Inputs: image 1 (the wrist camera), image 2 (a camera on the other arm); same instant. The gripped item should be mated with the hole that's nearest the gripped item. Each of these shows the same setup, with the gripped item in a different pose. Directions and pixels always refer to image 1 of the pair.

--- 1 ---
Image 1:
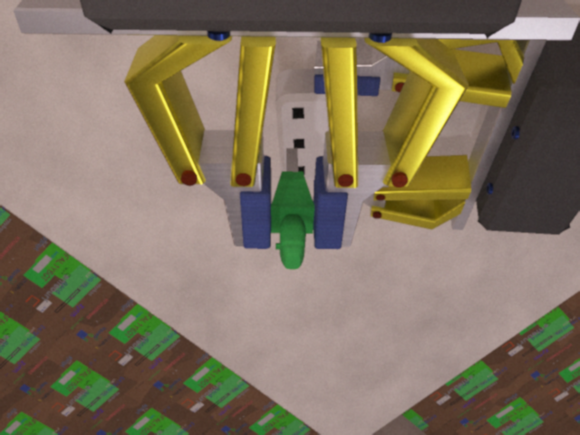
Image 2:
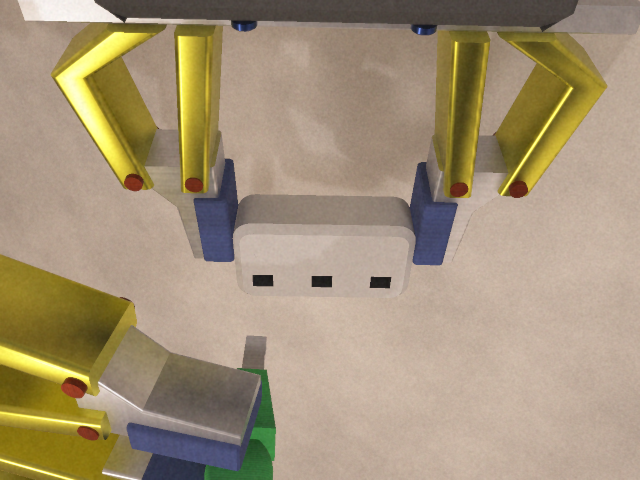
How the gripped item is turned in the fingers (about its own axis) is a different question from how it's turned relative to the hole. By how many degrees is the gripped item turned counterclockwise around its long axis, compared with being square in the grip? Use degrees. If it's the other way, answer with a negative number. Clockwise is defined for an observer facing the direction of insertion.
0
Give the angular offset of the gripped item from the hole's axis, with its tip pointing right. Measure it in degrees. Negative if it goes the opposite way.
1
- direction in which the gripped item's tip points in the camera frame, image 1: [0.00, -0.82, 0.58]

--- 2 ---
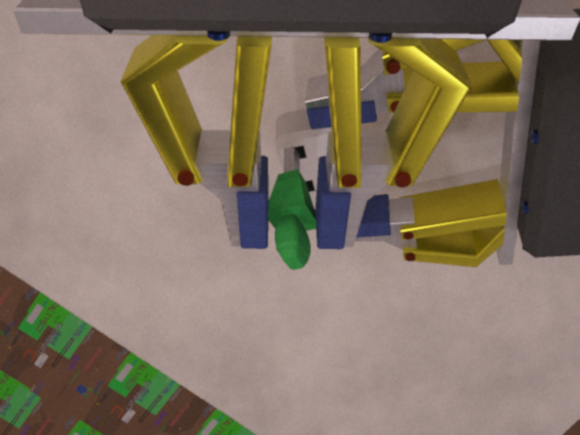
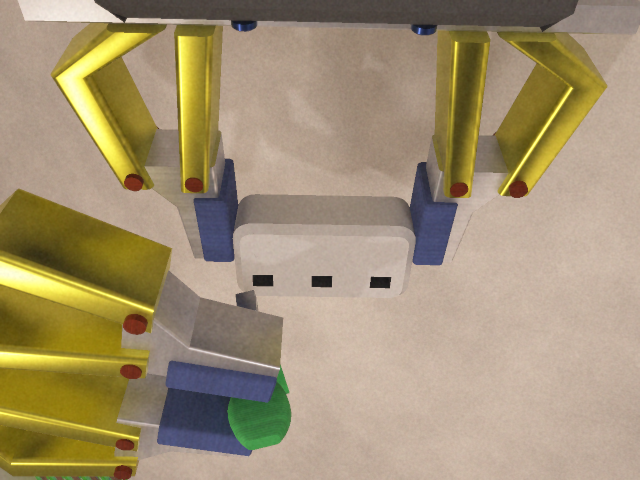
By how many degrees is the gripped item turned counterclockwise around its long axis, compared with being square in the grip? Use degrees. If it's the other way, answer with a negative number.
23
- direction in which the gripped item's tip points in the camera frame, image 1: [-0.01, -0.83, 0.56]

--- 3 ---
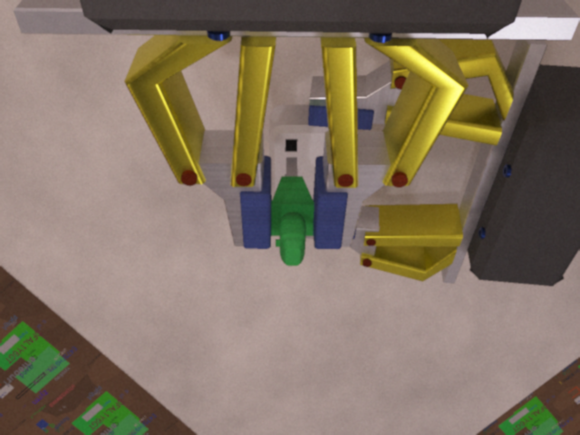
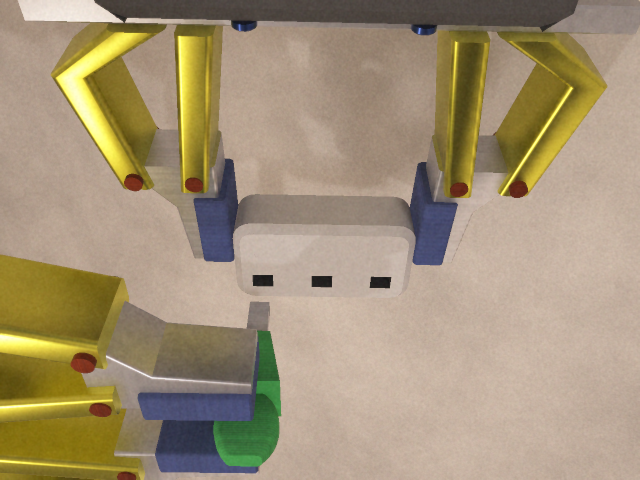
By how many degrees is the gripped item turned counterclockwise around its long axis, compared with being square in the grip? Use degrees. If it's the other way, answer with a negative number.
0
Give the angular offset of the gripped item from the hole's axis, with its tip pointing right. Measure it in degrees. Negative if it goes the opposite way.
0
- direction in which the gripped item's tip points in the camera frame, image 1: [-0.01, -0.71, 0.70]
